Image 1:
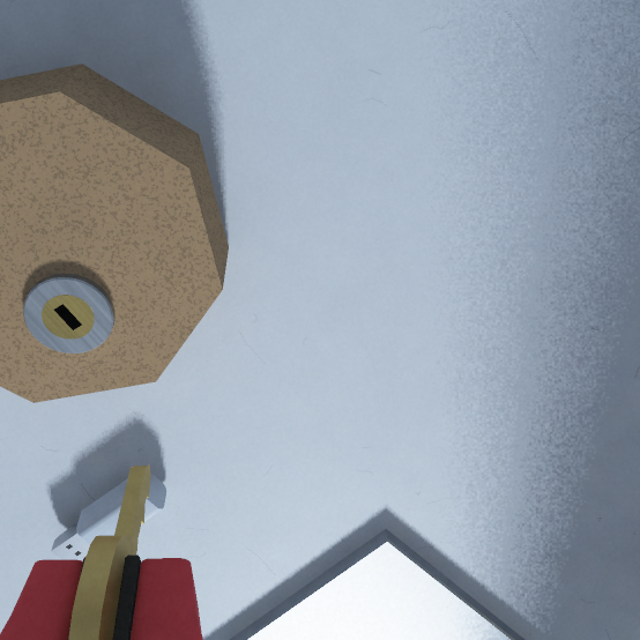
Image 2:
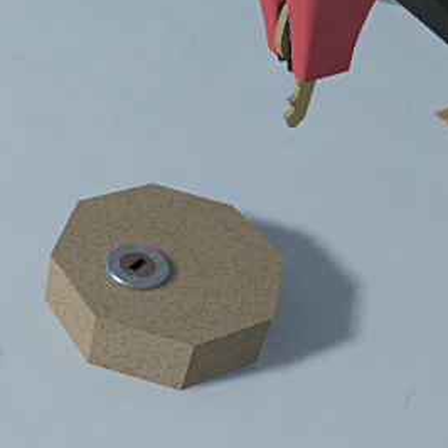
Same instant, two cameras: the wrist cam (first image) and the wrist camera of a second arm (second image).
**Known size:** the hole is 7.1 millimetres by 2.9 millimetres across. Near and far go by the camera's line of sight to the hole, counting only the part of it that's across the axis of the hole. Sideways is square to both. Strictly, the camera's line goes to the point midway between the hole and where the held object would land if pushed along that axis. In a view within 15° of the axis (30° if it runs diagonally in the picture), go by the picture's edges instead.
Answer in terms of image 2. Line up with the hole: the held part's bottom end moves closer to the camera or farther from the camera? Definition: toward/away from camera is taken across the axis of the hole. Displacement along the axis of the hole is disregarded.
farther

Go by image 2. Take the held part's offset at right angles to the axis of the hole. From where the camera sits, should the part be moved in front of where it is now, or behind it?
behind

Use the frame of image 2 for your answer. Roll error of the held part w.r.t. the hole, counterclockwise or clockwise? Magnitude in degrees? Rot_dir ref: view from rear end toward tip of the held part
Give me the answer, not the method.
clockwise, 33.5°

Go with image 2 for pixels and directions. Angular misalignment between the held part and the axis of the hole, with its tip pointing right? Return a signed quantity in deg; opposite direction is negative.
-0.4
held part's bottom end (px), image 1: [142, 470]
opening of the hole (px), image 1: [68, 317]
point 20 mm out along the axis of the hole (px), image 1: [46, 366]
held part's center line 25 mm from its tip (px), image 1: [112, 610]
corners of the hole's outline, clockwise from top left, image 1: [53, 309], [62, 303], [82, 324], [73, 330]
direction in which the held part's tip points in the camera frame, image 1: [-0.02, -0.42, 0.91]
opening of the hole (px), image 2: [137, 264]
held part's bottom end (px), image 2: [290, 124]
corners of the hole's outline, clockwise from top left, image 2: [128, 267], [140, 257], [147, 261], [134, 271]
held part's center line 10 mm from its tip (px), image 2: [299, 93]
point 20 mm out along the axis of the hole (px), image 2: [147, 218]
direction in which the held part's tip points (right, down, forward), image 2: [-0.11, 0.75, 0.66]
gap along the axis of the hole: 75.1 mm
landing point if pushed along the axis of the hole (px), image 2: [229, 322]
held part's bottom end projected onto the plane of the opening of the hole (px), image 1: [194, 240]

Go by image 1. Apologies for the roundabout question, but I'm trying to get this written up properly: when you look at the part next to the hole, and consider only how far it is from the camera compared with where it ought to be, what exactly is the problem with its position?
It's too close to the camera

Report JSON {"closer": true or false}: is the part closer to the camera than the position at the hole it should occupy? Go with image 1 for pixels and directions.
{"closer": true}

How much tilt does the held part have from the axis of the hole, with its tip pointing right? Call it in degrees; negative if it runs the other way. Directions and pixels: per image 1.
-0.2
